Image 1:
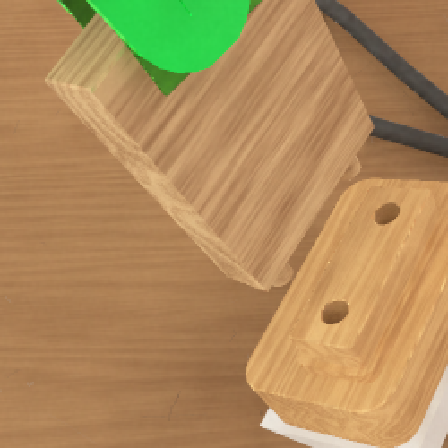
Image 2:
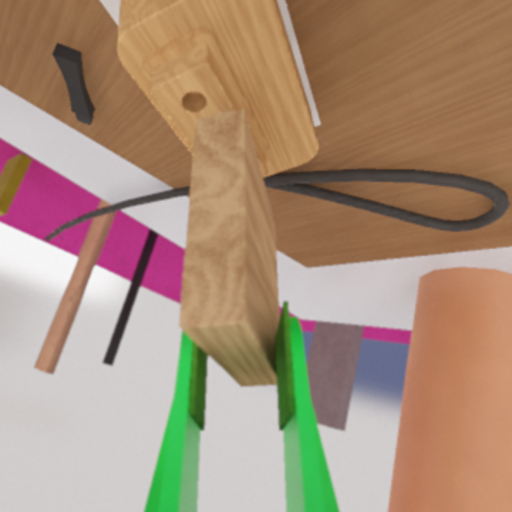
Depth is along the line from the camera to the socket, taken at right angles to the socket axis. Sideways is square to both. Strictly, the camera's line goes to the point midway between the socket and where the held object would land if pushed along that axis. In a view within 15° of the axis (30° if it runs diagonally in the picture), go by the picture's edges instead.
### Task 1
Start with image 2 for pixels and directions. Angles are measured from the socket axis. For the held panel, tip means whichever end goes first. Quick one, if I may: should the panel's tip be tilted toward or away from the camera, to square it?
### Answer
Toward
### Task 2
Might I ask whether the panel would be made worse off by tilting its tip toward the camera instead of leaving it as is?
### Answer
No
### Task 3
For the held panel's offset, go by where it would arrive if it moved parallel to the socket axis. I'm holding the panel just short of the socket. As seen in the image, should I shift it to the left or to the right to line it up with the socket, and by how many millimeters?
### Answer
To the left, 7.0 mm
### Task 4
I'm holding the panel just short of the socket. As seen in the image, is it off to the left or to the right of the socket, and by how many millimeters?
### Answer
To the right, 7.0 mm
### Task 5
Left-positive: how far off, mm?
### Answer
-7.0 mm
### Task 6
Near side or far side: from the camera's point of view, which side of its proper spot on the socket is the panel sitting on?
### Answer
Near side
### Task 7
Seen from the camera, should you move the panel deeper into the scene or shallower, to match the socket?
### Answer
Deeper
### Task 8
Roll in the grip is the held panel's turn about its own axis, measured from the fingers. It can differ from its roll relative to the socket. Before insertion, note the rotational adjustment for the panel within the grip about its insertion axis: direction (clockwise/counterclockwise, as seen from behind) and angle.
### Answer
Clockwise, 13°
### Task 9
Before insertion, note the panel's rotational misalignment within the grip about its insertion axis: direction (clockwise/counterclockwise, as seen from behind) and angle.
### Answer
Counterclockwise, 13°
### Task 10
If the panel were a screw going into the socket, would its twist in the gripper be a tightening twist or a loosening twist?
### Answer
It would be a loosening twist of 13 degrees.
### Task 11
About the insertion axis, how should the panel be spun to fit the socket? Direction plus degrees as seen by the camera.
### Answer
CCW 9°
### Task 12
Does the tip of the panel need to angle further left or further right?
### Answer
Further left
